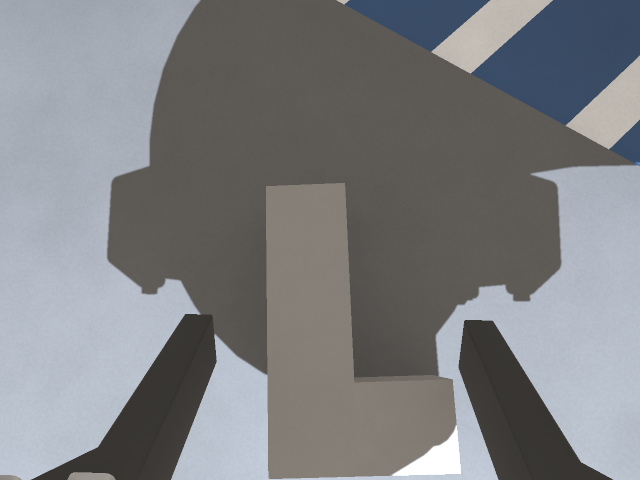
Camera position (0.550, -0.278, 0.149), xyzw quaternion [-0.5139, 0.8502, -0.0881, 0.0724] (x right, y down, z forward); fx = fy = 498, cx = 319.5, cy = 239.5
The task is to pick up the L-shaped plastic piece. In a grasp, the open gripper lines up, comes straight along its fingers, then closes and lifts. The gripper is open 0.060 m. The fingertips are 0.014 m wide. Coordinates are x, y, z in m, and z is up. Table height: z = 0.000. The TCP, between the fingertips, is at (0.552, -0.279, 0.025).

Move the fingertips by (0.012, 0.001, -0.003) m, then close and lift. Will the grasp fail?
No

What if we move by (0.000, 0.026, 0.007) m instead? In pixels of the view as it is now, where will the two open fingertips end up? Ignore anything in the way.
(102, 392) and (366, 400)

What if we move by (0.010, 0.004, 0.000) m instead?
(181, 310) and (423, 315)

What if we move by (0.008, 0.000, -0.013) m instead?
(214, 314) and (434, 319)

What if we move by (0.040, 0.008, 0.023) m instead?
(78, 187) and (356, 190)
